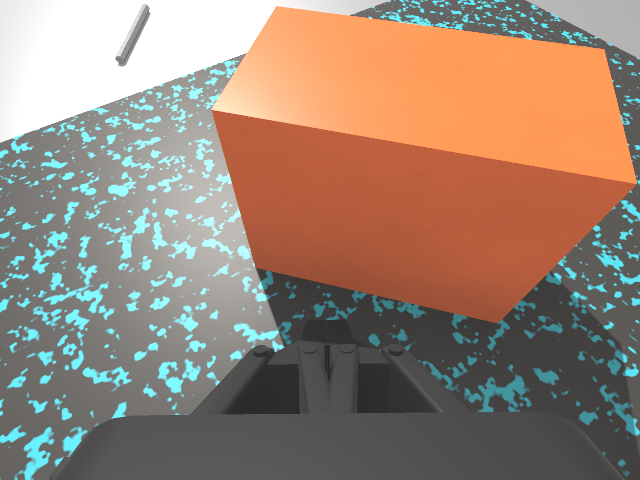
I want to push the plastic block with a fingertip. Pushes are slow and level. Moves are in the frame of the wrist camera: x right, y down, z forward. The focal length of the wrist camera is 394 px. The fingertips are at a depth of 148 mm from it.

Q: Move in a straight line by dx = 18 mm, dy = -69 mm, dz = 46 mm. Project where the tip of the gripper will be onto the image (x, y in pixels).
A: [362, 178]

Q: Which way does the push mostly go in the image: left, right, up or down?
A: up

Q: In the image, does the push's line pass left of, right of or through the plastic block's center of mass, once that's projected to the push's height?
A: Left of it

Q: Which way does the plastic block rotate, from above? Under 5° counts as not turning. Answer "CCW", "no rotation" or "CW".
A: CW
